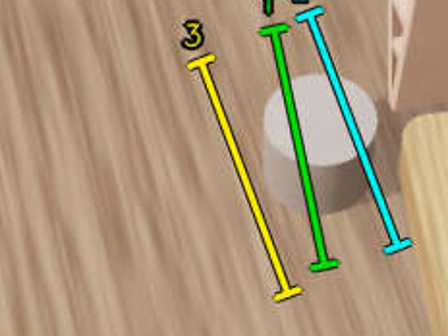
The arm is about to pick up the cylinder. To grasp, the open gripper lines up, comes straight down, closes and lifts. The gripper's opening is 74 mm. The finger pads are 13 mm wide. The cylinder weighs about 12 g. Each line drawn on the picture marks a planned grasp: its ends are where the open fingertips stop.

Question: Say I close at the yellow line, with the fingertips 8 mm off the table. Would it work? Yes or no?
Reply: No
